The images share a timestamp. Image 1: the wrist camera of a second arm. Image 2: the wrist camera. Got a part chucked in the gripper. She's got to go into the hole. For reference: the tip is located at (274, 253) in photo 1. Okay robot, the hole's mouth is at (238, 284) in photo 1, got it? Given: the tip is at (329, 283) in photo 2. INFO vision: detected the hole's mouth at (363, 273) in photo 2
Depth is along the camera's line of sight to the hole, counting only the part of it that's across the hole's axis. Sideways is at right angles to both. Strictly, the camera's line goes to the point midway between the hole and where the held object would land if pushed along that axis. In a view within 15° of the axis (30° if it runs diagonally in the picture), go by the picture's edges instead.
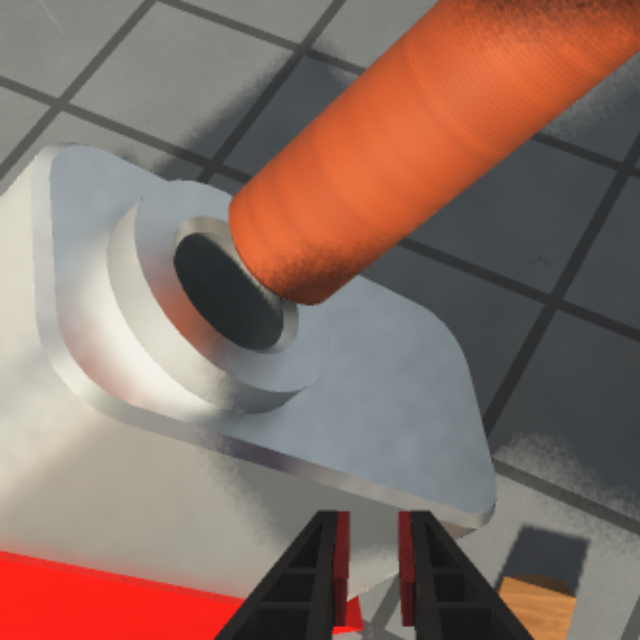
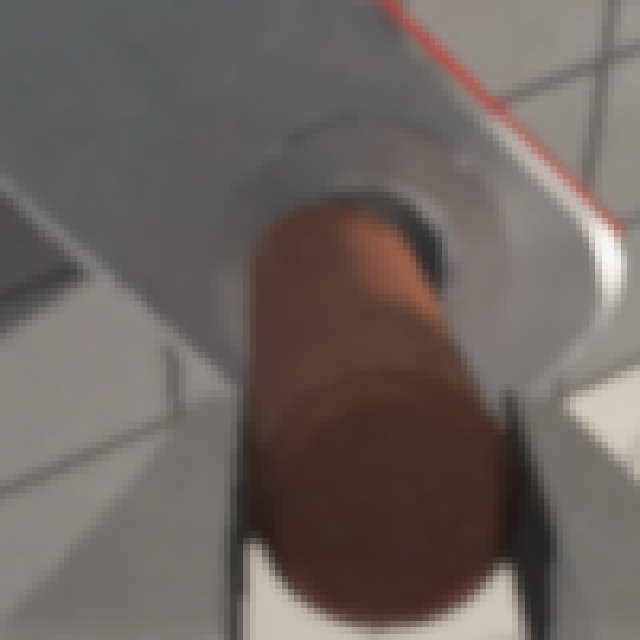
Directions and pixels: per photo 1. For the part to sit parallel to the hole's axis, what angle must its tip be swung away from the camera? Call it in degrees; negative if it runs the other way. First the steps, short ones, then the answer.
If it were straight, the part would be seen about 58° from end-on
It's seen about 56° from end-on
Its rear end leans 58 - 56 = 2° towards the camera, so its tip points away from the camera
Final answer: -2

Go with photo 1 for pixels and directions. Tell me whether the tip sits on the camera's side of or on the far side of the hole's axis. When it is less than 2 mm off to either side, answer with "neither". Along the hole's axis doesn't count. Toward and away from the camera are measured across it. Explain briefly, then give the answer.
Tip at (274, 253), hole at (238, 284)
Gap along the axis ≈ 5.3 mm
Pushed straight in, it lands at (250, 274)
Its miss has a component of 16.1 px away from the camera
Scale that way ≈ 4.01 px/mm
Offset = 16.1 / 4.01 = 4.0 mm
Final answer: far side
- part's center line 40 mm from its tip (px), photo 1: (488, 68)
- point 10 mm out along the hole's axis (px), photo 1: (284, 244)
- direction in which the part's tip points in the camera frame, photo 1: [-0.68, 0.41, 0.61]
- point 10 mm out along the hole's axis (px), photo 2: (366, 288)
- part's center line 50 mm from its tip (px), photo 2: (354, 380)
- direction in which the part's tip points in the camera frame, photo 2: [-0.03, -0.25, 0.97]
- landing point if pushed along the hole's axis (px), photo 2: (328, 275)
